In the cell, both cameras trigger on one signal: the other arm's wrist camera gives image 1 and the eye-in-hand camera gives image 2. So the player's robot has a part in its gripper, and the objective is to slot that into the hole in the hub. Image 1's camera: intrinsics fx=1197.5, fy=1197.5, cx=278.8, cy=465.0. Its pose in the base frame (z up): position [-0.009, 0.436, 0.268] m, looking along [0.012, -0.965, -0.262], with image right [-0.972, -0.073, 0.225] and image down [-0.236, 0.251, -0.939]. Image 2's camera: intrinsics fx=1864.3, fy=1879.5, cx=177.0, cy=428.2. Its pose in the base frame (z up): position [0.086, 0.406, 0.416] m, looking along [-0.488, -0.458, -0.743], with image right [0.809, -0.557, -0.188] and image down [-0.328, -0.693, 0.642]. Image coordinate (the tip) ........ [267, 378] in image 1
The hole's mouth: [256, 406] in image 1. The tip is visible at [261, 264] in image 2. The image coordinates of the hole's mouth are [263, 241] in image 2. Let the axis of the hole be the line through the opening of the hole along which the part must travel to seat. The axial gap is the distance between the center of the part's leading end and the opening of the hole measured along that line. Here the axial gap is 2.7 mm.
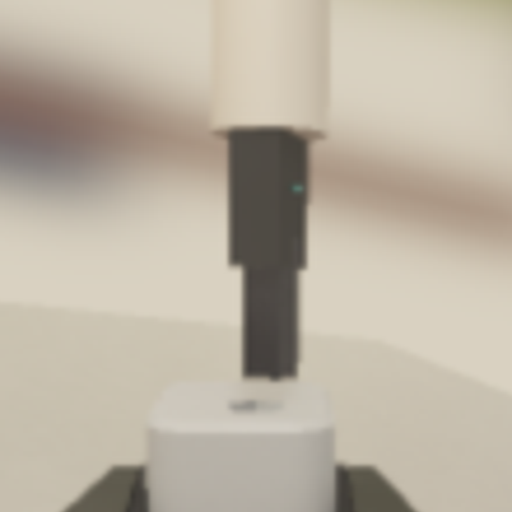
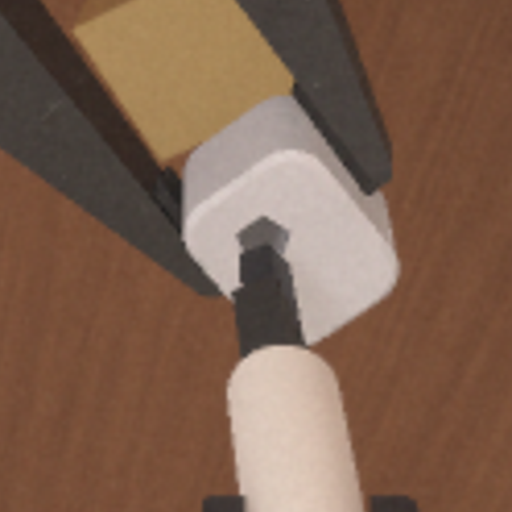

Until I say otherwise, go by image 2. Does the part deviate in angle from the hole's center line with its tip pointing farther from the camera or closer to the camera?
closer
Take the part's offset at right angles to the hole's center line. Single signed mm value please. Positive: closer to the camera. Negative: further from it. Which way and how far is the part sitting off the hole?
-1.5
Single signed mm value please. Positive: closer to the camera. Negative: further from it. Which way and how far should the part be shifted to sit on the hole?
1.5
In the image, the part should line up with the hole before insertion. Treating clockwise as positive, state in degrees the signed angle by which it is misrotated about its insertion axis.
+16°
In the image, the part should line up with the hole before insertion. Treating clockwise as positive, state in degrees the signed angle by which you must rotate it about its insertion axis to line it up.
-16°
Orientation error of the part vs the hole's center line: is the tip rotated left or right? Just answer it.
left
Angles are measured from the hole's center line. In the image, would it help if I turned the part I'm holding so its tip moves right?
Yes
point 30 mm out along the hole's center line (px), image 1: [254, 96]
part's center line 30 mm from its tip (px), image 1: [271, 72]
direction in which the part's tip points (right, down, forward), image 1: [-0.01, 0.99, 0.14]
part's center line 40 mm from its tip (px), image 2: [300, 496]
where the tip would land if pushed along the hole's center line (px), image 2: [260, 253]
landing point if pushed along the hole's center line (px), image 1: [267, 404]
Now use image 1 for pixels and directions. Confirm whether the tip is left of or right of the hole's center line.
right
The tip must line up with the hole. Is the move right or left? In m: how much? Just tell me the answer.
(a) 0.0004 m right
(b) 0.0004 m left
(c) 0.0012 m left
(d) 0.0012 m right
c
